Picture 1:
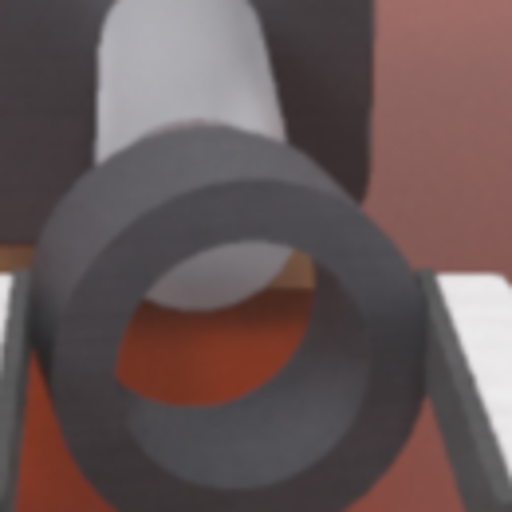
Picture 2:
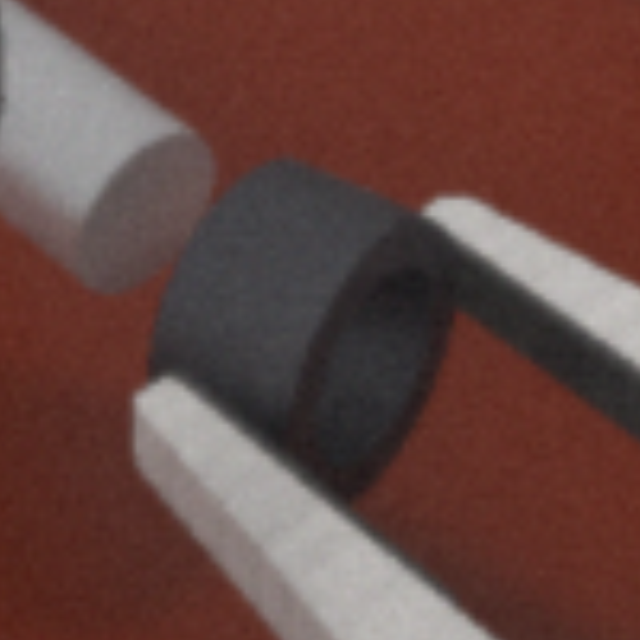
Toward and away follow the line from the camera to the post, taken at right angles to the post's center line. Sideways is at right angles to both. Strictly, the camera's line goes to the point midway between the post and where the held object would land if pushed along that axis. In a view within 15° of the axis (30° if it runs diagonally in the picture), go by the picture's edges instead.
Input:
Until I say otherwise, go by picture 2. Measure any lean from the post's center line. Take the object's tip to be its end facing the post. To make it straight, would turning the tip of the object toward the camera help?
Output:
No

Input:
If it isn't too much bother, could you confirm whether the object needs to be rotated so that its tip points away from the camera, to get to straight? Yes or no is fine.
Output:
Yes

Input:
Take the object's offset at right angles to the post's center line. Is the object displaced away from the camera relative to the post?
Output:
Yes

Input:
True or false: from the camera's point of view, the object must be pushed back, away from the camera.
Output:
False

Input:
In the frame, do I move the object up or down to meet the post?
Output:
up

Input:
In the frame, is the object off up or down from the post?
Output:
down

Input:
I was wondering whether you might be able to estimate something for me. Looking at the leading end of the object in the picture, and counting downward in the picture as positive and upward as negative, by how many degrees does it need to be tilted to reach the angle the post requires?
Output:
-11.0°

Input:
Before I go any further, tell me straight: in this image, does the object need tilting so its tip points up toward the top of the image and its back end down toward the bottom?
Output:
Yes
